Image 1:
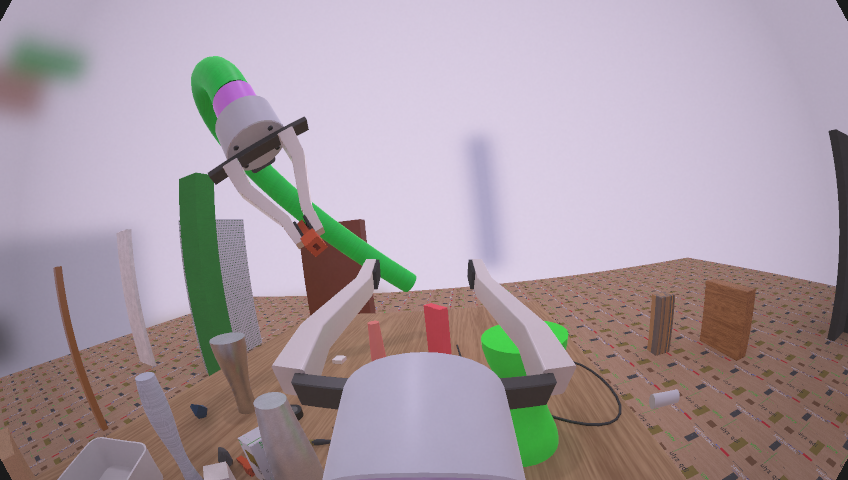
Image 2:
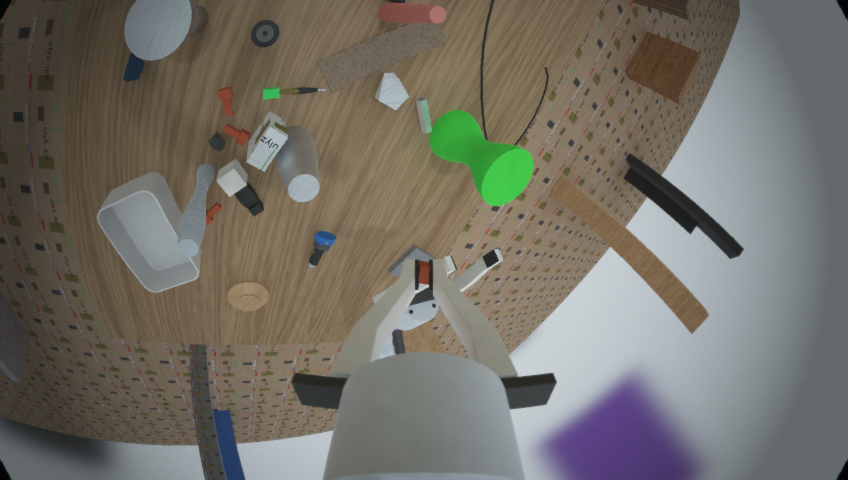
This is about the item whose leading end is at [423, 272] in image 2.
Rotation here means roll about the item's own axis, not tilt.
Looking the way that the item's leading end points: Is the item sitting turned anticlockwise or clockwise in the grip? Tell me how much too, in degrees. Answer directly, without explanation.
10 degrees clockwise

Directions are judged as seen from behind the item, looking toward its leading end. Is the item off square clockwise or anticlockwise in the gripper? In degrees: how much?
10 degrees clockwise
